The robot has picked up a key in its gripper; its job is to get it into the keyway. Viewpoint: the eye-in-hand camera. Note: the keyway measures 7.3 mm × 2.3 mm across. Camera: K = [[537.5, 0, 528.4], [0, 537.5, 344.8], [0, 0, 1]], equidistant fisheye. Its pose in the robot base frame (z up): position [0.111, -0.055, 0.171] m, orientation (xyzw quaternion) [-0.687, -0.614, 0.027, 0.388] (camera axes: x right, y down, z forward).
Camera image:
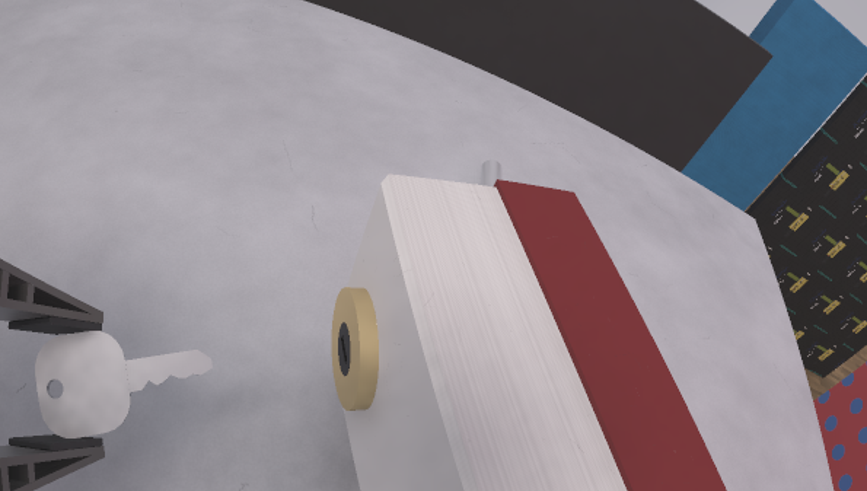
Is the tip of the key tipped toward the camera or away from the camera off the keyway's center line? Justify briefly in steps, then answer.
Tip at (211,363)
30 mm back along its center line: (84,384)
If it were straight, that would be at (85,367)
The difference has a component of 3.3 px toward the camera
At about 1.05 px/mm, that's 3.3 / 1.05 = 3.1 mm
Its tail end leans asin(3.1 / 30) = 6° that way, so its tip points away from the camera
Final answer: away

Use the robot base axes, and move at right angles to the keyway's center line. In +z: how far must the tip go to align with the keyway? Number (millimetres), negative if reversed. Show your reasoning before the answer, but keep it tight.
Move down in the image ≈ -2.3 mm, along [0.83, 0.08, -0.55]
Move away from the camera ≈ 1.3 mm, along [-0.54, -0.05, -0.84]
z: -2.3 × -0.55 + 1.3 × -0.84 = 0.2 mm
Final answer: 0.2

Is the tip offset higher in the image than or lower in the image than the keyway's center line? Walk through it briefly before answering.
Tip at (211,363), keyway at (344,349)
Gap along the axis ≈ 31.7 mm
Pushed straight in, it lands at (345,359)
Its miss has a component of 9.9 px down in the image
Scale that way ≈ 4.24 px/mm
Offset = 9.9 / 4.24 = 2.3 mm
Final answer: lower

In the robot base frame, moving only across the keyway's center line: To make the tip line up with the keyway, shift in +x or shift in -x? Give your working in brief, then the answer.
Move down in the image ≈ -2.3 mm, along [0.83, 0.08, -0.55]
Move away from the camera ≈ 1.3 mm, along [-0.54, -0.05, -0.84]
x: -2.3 × 0.83 + 1.3 × -0.54 = -2.6 mm
Final answer: -x

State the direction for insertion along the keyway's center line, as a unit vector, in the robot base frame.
[-0.09, 1.00, 0.00]

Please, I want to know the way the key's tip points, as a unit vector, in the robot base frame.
[-0.25, 0.97, -0.02]

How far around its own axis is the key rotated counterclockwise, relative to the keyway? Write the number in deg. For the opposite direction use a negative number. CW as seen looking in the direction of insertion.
-30

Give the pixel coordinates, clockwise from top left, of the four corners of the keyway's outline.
(342,333), (347,359), (345,364), (341,339)

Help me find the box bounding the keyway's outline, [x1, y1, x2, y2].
[341, 333, 347, 364]

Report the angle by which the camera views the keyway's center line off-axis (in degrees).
77

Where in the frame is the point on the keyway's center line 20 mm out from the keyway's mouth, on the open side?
(261,351)

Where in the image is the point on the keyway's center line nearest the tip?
(211,352)
